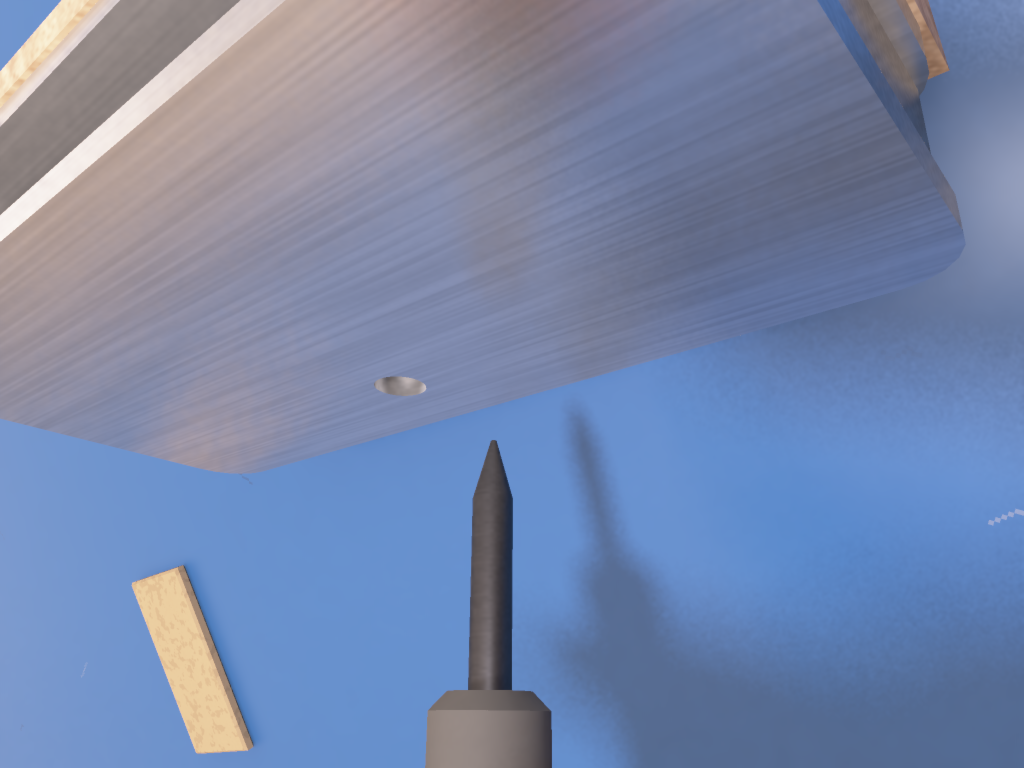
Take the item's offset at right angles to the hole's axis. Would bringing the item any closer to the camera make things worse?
Yes
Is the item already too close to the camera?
Yes
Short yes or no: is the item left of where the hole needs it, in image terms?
No
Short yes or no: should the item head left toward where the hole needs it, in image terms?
Yes
